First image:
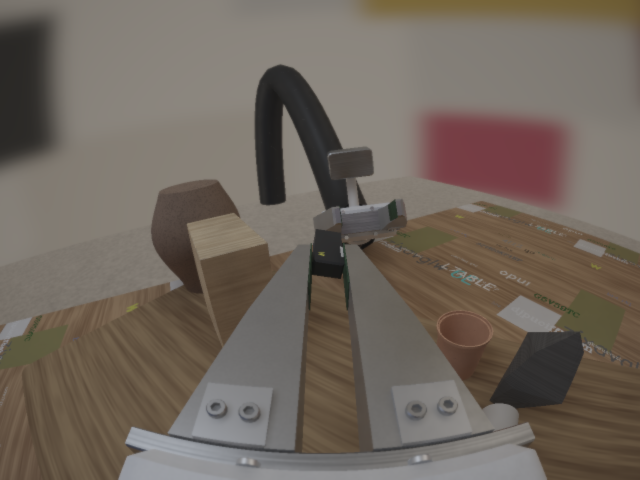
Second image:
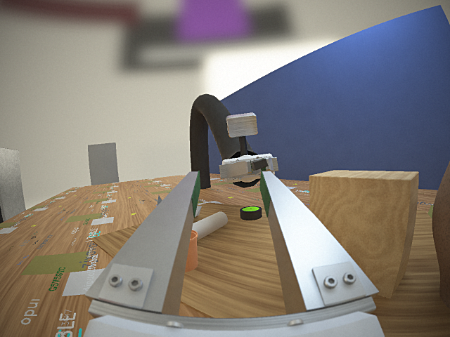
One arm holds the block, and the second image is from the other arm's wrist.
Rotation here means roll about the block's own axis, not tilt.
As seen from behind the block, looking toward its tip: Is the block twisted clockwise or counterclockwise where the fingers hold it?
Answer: clockwise
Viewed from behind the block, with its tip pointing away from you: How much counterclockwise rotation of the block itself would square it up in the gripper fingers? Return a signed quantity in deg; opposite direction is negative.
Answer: +9.8
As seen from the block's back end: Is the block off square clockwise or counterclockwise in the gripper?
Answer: clockwise
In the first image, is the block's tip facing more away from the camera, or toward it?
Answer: away
